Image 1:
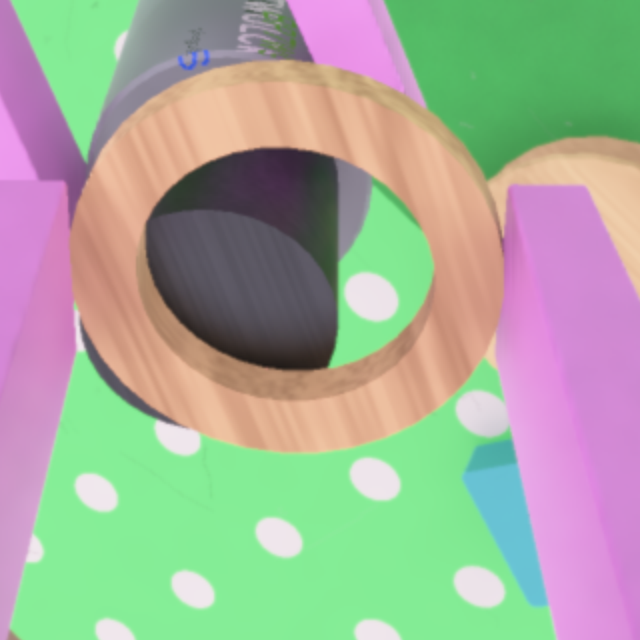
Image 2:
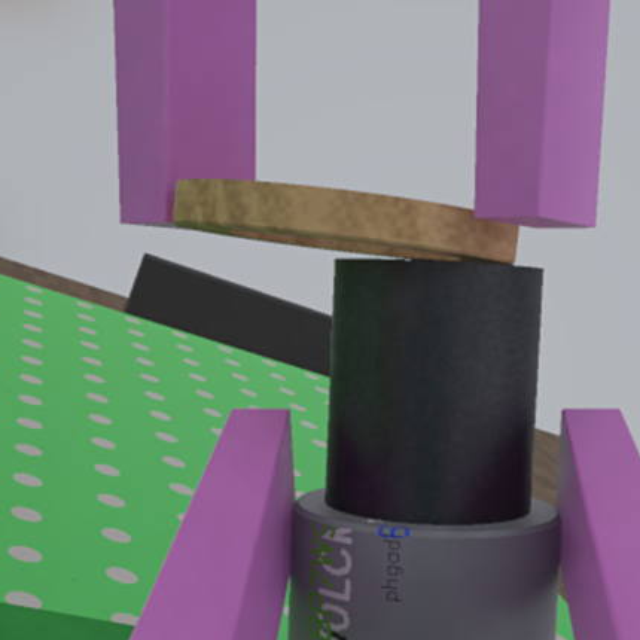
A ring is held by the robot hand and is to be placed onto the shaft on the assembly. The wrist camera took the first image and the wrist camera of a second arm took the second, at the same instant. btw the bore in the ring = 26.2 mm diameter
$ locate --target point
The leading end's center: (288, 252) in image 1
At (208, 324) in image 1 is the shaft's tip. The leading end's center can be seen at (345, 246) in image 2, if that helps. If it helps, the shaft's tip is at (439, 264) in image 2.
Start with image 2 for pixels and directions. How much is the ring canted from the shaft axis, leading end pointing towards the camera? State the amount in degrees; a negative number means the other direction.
0
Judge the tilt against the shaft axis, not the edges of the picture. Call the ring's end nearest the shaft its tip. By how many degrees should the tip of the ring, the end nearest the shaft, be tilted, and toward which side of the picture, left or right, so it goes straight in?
4° to the right
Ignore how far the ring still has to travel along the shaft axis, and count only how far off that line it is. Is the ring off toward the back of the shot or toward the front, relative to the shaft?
Toward the front
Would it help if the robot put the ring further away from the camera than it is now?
Yes
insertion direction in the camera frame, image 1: [0.03, -0.43, 0.90]
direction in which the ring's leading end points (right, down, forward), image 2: [-0.11, 0.99, 0.06]
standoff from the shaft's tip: 1.4 mm
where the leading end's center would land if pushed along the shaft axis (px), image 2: (345, 258)
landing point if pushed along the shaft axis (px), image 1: (289, 244)
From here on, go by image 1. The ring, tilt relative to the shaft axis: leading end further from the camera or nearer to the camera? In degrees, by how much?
nearer, 2°
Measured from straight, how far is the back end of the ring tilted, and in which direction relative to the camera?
2°, away from the camera
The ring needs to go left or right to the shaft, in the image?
Left
